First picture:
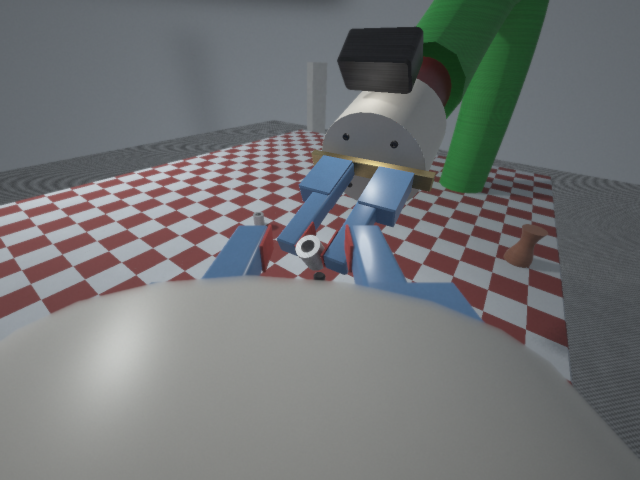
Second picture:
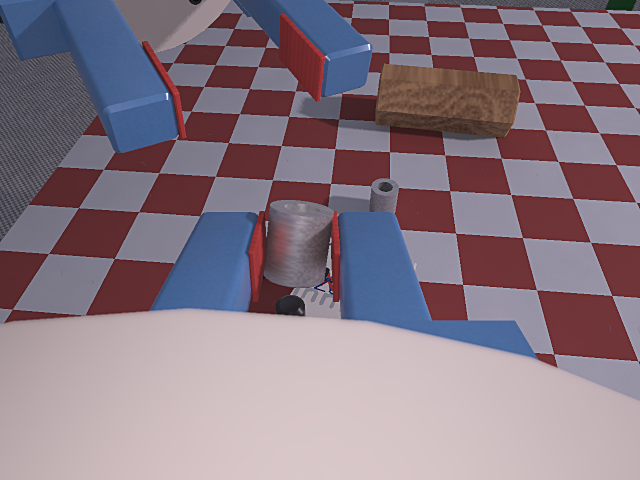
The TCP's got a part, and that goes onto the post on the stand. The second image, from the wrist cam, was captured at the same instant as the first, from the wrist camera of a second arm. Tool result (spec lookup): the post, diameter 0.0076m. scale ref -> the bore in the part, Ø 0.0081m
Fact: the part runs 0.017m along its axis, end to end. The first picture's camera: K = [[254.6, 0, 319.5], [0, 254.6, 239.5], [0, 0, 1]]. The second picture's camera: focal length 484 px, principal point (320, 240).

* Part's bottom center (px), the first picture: (317, 259)
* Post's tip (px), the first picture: (319, 274)
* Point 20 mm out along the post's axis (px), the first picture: (320, 249)
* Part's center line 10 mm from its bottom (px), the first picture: (311, 251)
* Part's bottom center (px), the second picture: (293, 276)
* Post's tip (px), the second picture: (290, 304)
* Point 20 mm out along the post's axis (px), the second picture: (286, 250)
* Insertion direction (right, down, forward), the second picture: [0.00, 0.69, 0.72]
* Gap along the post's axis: 11.2 mm
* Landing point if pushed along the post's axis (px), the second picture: (295, 304)
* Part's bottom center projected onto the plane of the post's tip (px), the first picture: (317, 273)
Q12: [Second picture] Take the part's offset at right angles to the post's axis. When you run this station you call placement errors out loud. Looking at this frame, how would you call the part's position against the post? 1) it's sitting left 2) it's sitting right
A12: 2
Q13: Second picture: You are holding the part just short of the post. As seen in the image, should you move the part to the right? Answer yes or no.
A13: No
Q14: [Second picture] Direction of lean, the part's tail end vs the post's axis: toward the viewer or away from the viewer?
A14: Away
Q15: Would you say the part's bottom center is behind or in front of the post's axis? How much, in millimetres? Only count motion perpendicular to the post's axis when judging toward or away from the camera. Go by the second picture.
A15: 0.2 mm in front
